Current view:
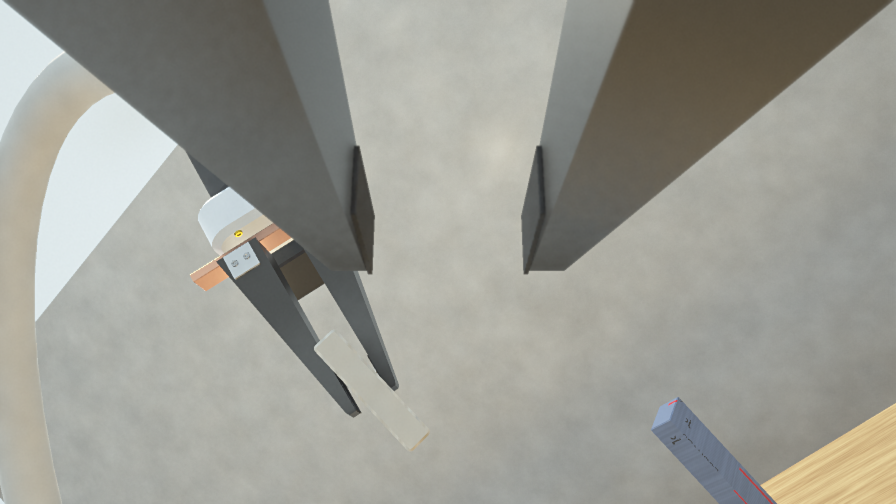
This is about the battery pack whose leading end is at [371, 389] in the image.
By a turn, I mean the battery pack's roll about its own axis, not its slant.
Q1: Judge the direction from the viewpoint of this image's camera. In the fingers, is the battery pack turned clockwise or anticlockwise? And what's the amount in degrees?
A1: anticlockwise, 11 degrees
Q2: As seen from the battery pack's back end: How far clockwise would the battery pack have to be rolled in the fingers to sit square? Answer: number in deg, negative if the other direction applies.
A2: -11
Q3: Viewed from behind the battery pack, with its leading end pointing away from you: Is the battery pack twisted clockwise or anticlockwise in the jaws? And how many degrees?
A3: clockwise, 11 degrees
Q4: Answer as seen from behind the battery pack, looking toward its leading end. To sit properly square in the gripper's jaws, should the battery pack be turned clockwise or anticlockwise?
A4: anticlockwise
